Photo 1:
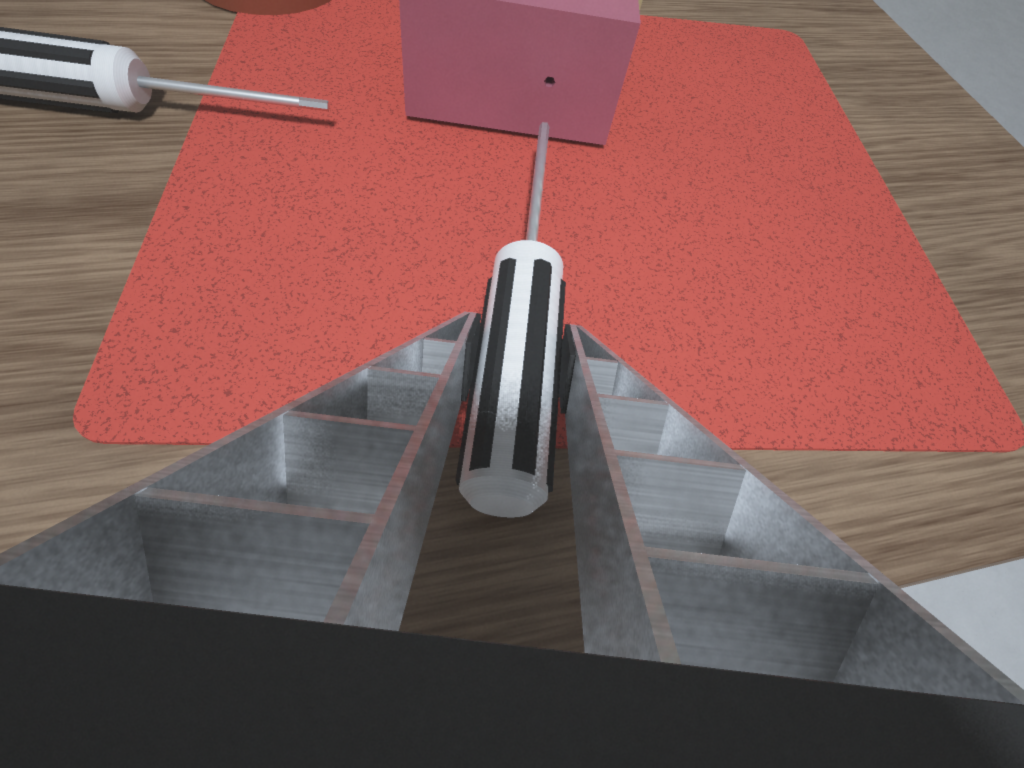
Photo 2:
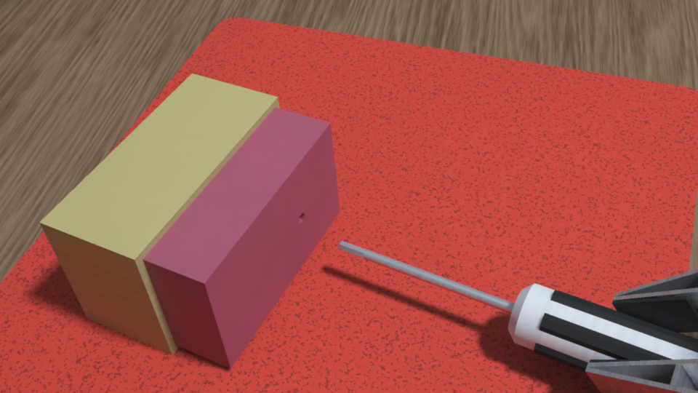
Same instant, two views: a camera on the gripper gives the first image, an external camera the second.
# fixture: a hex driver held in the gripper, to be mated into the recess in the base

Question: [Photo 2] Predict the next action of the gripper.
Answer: Roll the hex driver 2 degrees clockwise, as seen from its tail end. Move the hex driver 4.6 mm up in the image and 6.0 mm closer to the camera. Then slide it straight in.
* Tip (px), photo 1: (544, 126)
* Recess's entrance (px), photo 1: (549, 81)
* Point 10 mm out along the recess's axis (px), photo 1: (548, 98)
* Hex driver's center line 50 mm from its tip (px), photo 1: (533, 223)
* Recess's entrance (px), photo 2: (301, 218)
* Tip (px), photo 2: (340, 245)
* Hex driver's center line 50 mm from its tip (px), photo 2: (472, 293)
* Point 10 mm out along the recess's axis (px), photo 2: (326, 226)
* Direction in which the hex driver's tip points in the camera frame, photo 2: [-0.88, -0.30, 0.38]
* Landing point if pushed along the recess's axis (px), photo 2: (303, 232)
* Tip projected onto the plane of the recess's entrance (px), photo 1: (546, 101)
